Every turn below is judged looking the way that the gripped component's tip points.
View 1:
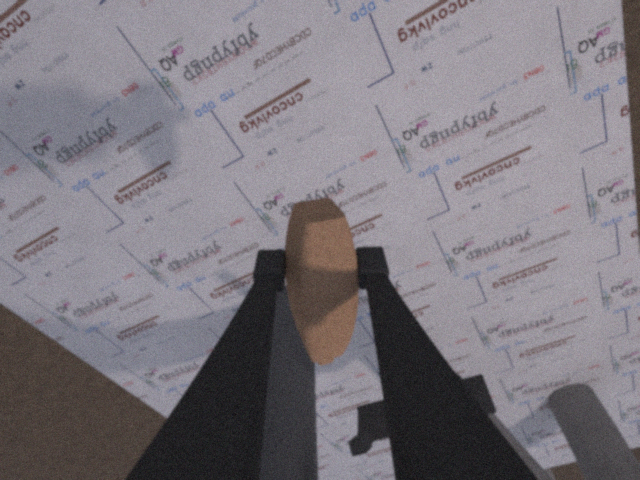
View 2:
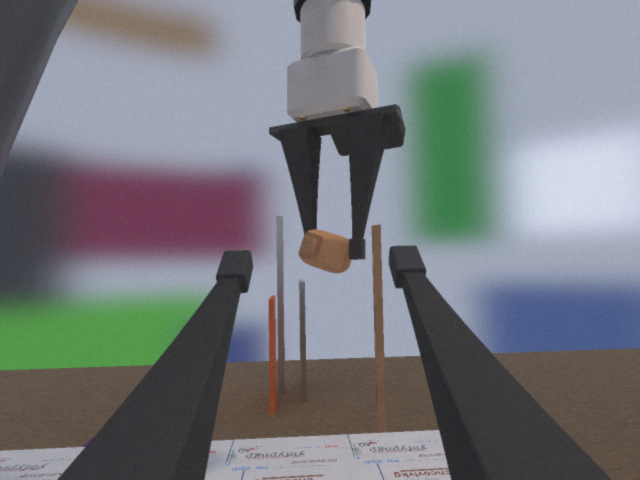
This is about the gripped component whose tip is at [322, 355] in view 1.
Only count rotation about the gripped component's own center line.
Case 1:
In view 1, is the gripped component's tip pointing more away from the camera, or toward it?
away
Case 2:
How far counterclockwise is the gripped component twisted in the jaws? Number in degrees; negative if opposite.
18
